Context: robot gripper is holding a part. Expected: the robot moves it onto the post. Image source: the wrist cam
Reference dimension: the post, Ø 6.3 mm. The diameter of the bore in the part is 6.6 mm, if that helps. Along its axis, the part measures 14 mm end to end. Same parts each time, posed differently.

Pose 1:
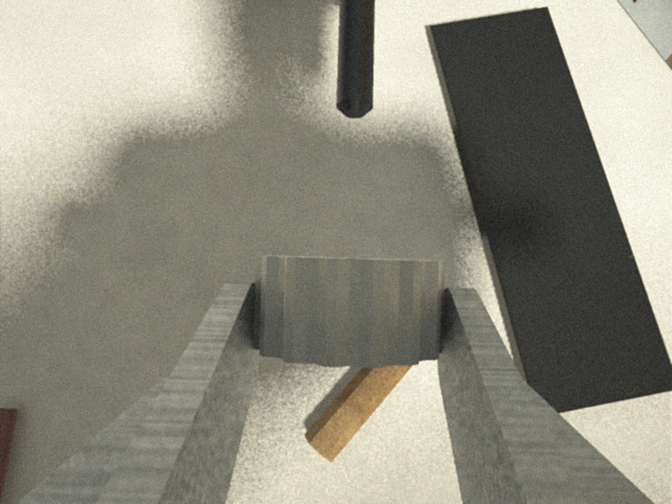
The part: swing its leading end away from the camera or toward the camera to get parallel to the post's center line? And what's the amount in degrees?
away, 10°

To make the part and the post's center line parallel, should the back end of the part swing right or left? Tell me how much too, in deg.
0°

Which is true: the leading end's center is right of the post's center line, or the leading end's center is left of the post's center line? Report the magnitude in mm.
0 mm

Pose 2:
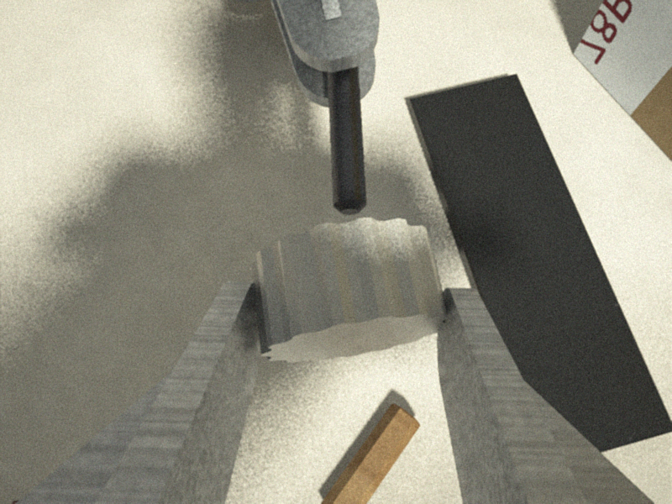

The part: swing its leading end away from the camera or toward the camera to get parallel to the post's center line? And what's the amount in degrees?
toward, 6°

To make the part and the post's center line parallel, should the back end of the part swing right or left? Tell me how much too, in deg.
left, 7°

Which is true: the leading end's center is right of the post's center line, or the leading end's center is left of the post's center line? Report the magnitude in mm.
left, 2 mm

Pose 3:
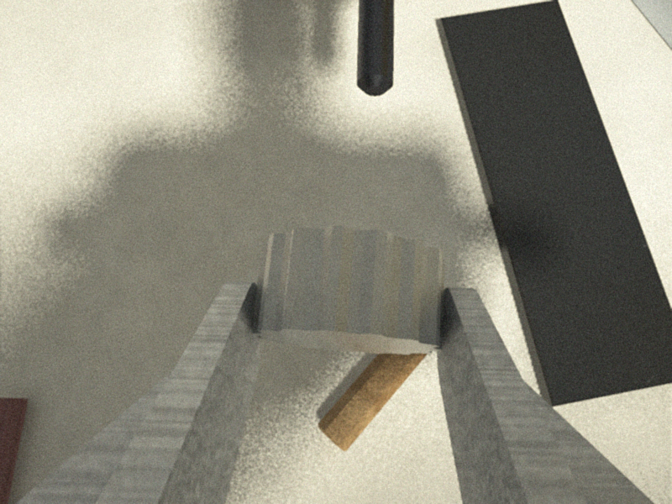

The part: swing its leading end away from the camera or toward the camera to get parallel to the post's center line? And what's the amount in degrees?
toward, 5°

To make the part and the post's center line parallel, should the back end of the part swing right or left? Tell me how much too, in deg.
right, 3°

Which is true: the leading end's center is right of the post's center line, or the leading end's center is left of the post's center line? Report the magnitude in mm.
left, 3 mm

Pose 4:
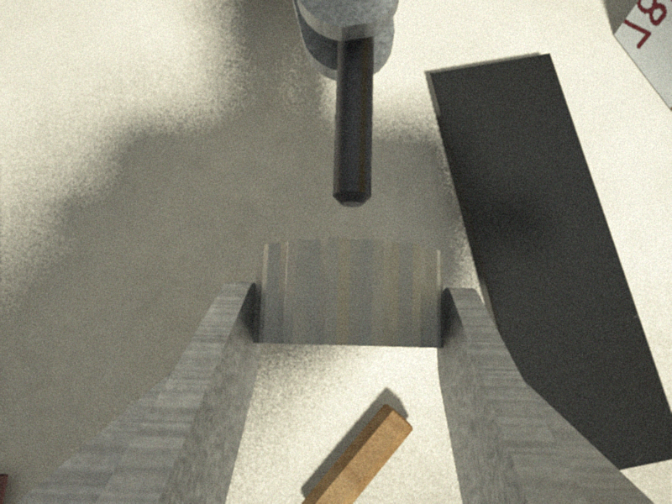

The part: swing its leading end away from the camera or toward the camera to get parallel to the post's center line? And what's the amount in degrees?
0°

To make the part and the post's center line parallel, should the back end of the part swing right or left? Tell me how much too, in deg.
0°

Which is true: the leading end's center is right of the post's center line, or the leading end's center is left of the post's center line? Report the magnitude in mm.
0 mm

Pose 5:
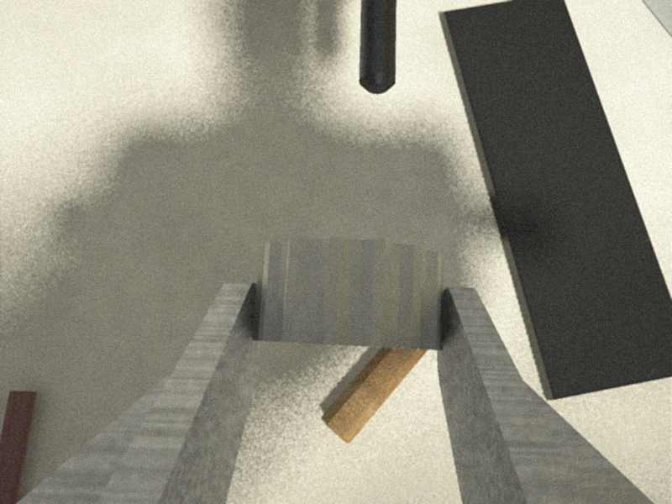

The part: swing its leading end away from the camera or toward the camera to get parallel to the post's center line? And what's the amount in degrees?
0°

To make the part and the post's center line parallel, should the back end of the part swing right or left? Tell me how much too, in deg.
right, 1°

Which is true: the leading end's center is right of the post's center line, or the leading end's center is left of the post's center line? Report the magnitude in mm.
left, 4 mm

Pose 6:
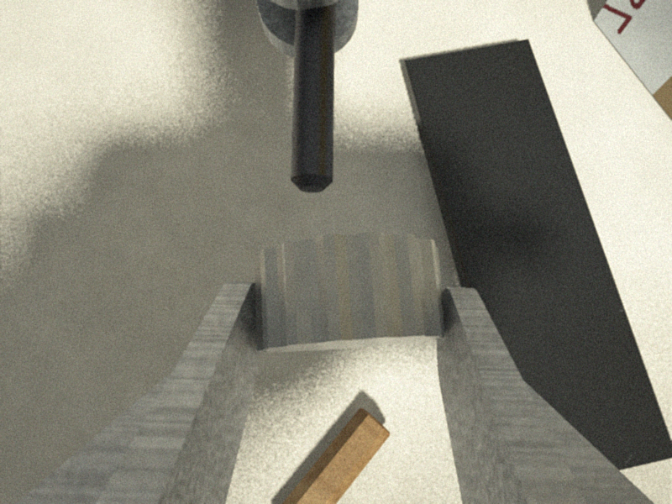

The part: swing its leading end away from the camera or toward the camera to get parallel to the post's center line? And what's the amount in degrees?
toward, 2°

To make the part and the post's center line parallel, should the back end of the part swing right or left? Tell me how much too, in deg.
left, 5°

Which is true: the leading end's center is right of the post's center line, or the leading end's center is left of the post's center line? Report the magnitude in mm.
right, 5 mm

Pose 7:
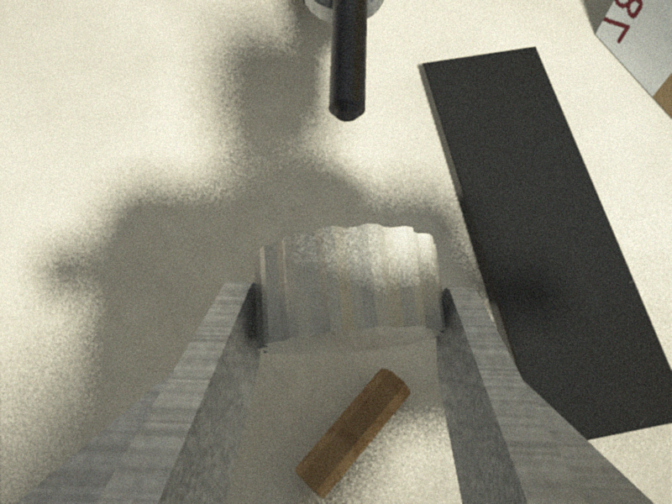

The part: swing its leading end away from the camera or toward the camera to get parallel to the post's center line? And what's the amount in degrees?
0°

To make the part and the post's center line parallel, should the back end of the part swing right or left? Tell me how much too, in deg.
left, 7°

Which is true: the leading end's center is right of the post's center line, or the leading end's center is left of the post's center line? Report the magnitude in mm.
0 mm

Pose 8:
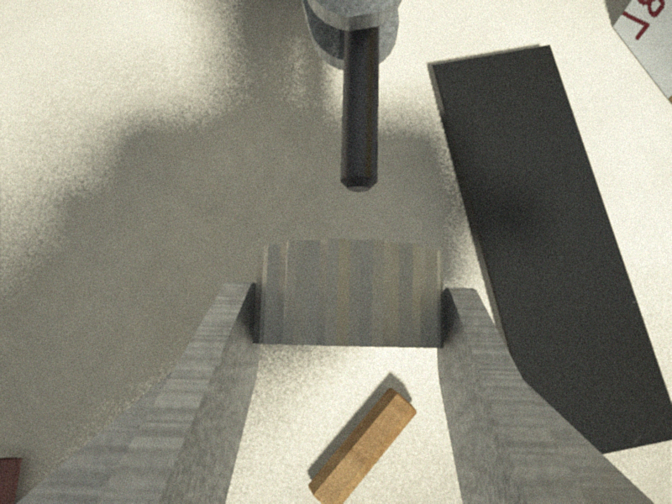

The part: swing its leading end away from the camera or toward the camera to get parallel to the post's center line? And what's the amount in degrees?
0°

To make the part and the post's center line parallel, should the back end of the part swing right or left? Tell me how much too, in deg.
0°

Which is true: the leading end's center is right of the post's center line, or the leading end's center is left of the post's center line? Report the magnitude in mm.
left, 1 mm
